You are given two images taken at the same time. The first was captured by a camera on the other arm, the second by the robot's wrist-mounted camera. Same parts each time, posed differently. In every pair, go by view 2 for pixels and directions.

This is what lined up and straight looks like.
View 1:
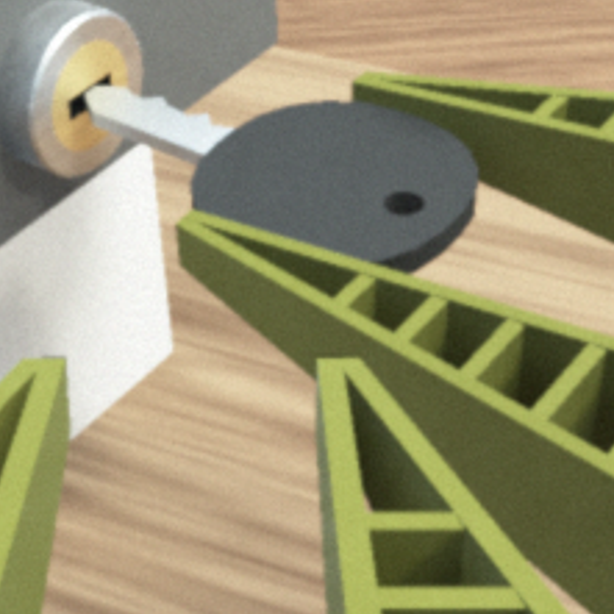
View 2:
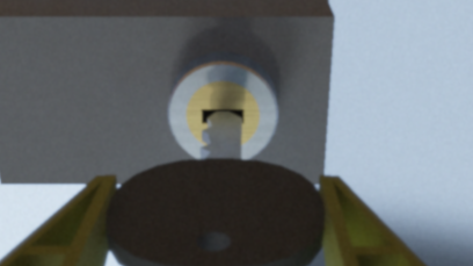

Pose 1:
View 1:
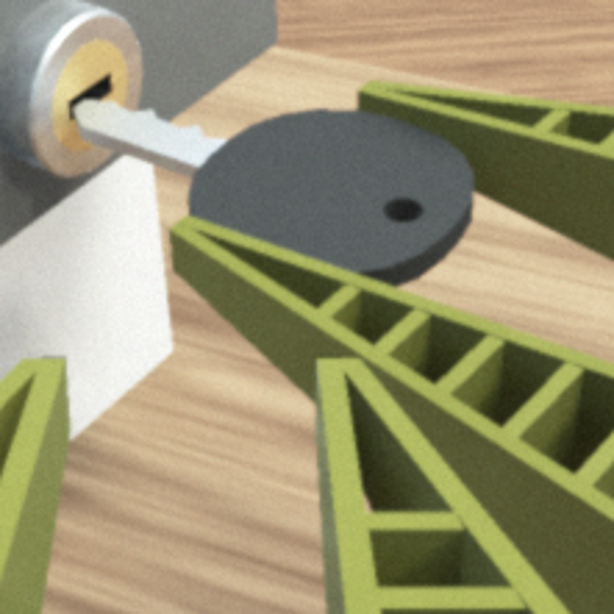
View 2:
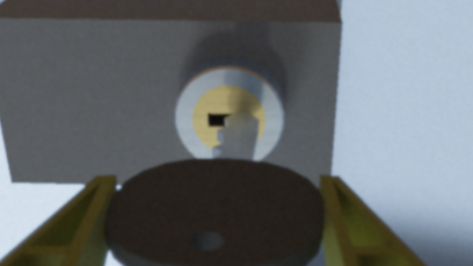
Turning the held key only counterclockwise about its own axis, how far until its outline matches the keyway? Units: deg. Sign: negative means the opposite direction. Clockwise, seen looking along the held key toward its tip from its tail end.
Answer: 0

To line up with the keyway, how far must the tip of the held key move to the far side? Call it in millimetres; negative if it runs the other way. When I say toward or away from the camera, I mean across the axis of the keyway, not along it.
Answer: +1.0

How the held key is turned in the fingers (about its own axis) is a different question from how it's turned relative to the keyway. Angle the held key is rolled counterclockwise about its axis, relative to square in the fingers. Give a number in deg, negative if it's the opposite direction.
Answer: 0

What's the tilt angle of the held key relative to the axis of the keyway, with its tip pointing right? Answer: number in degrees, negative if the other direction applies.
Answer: +3

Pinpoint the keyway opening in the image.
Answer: [228, 120]

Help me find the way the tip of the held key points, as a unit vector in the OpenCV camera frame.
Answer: [0.10, -0.51, 0.86]

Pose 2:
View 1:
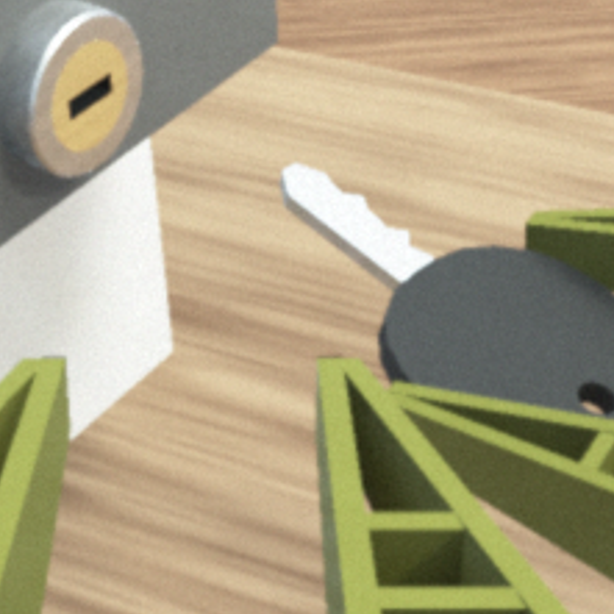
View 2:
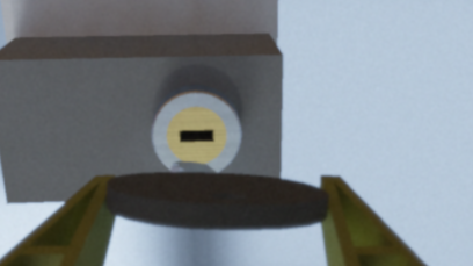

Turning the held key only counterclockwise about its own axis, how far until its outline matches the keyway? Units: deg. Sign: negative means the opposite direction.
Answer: +5

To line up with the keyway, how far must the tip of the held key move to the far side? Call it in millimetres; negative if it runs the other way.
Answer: +2.3

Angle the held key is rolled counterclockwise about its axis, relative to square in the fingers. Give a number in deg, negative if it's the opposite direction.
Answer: -3

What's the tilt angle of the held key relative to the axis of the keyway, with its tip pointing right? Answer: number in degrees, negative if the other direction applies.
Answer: -8

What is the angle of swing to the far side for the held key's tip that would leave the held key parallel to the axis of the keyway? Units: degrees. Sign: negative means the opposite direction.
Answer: -13

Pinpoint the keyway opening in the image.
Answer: [196, 135]

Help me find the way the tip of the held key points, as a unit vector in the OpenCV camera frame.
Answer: [-0.21, -0.19, 0.96]
